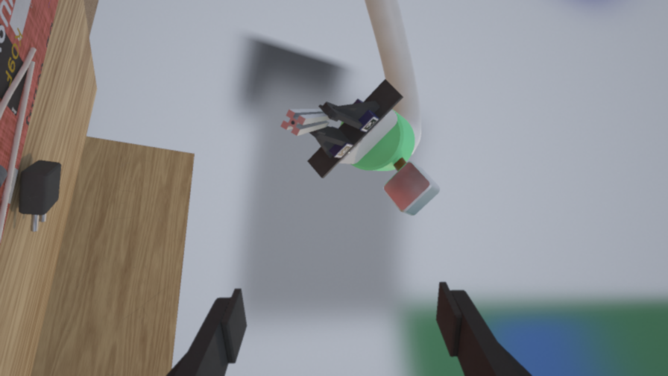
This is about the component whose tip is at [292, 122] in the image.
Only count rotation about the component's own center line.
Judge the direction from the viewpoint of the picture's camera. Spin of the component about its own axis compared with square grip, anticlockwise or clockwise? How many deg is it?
Anticlockwise, 15.1°
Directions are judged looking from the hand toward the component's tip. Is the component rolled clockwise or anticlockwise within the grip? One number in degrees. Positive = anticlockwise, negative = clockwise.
-15.1
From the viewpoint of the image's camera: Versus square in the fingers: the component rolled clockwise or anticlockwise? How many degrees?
Anticlockwise, 15.1°
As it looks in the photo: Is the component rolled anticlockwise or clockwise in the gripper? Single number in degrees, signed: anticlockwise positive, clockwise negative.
15.1
